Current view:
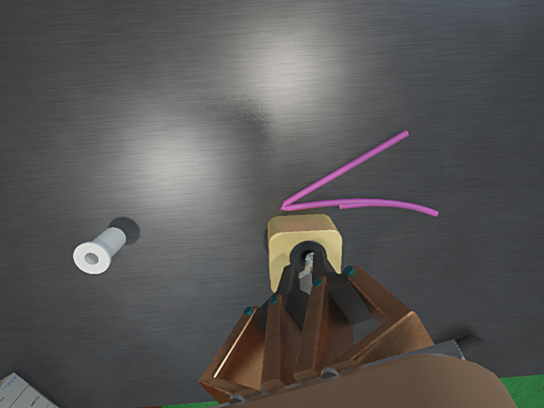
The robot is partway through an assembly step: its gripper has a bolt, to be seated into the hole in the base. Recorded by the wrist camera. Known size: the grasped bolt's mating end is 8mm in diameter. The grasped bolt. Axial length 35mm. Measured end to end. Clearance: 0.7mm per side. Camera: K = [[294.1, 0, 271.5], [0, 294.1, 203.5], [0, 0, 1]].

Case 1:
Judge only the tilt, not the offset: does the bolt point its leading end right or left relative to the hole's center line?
Right
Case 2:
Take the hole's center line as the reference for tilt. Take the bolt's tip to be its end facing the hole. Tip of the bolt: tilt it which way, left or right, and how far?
8° to the left
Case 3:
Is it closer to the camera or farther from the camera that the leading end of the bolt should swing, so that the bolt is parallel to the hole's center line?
Closer
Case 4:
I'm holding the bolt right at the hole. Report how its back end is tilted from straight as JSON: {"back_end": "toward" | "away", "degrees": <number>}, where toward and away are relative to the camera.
{"back_end": "toward", "degrees": 10}
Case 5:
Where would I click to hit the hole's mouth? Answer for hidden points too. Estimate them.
[308, 258]
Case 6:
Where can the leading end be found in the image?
[311, 258]
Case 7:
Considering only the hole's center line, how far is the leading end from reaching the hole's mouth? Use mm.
3 mm
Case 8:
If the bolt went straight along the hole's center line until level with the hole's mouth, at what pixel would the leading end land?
[311, 256]
